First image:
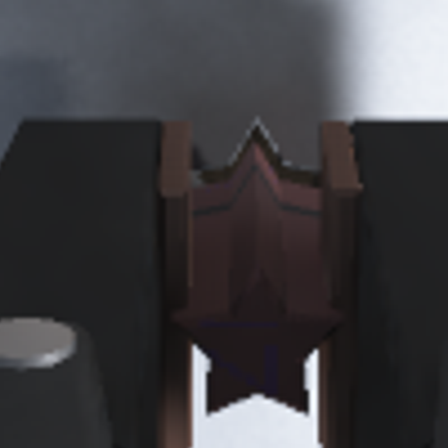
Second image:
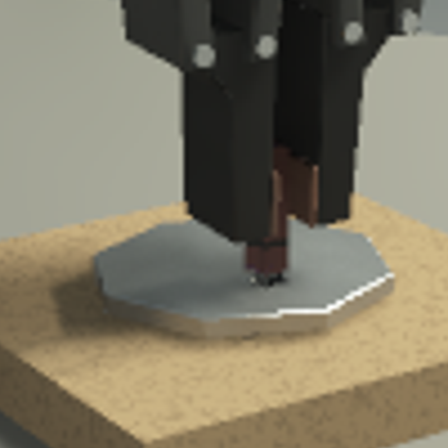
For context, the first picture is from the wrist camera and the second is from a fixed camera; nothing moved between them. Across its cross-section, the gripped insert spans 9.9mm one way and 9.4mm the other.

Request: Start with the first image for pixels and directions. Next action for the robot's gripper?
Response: It's lined up and straight, so push it straight in.
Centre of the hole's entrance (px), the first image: [257, 200]
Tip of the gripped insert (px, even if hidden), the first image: [254, 210]
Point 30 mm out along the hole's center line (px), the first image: [259, 338]
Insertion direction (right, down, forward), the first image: [0.01, -0.22, 0.98]
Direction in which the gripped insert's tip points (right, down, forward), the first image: [0.01, -0.22, 0.97]
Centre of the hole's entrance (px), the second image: [267, 279]
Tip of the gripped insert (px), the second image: [266, 269]
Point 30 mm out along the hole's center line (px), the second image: [266, 151]
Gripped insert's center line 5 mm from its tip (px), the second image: [266, 248]
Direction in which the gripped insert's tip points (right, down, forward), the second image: [0.01, 0.95, 0.32]
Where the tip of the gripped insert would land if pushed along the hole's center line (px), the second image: [266, 279]
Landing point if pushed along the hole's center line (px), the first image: [254, 200]
